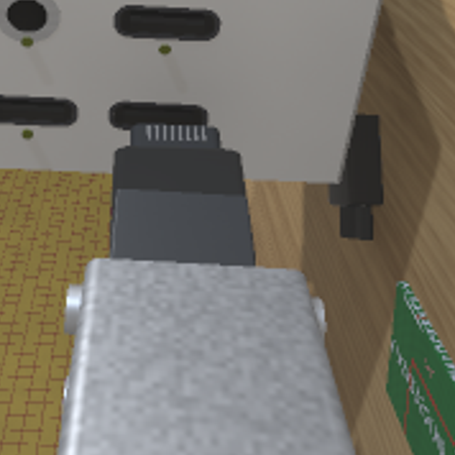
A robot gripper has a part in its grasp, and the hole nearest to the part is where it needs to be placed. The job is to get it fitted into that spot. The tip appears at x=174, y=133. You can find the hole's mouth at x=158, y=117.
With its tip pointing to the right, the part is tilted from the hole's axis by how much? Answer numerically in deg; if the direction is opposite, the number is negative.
-1
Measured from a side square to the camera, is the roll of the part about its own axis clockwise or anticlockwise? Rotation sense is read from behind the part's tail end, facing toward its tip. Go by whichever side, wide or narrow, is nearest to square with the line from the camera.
clockwise
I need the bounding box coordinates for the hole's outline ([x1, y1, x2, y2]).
[113, 104, 203, 129]
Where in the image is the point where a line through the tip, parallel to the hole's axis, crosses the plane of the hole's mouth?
x=174, y=119
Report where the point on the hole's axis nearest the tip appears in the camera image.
x=158, y=131
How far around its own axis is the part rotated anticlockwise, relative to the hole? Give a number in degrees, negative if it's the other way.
0
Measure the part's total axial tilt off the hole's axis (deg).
1 degree
